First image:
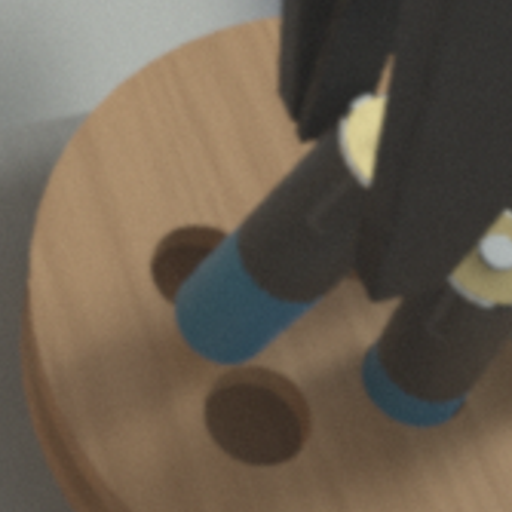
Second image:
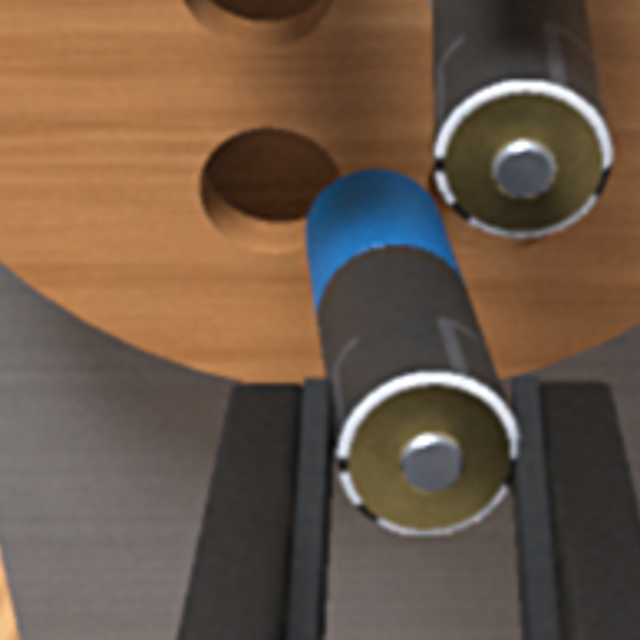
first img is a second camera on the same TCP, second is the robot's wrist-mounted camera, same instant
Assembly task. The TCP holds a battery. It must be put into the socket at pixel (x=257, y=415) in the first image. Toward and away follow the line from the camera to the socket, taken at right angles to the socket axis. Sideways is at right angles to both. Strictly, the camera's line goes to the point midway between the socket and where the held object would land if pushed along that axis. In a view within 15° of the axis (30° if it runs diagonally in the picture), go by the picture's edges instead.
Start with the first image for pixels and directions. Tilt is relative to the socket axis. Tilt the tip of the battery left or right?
Right

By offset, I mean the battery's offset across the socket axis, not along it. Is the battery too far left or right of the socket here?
left

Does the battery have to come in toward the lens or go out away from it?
in

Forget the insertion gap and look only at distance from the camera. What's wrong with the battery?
Too far from the camera.
